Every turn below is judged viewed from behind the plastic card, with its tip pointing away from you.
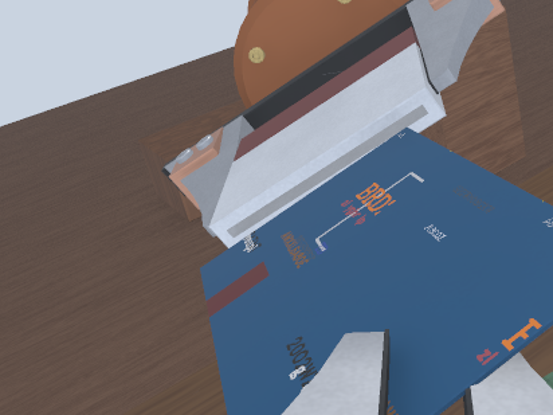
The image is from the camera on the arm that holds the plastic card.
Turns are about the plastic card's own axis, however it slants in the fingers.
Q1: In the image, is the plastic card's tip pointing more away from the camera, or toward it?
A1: away
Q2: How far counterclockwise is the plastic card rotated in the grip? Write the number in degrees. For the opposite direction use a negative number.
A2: 29
